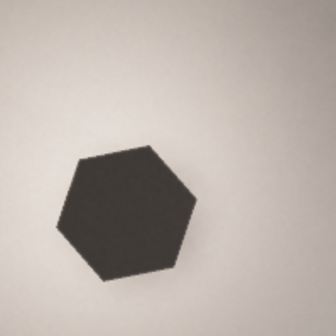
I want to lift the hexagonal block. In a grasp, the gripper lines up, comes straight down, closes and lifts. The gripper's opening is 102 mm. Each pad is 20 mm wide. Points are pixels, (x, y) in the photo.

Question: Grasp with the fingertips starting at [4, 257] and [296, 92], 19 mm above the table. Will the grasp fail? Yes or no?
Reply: No
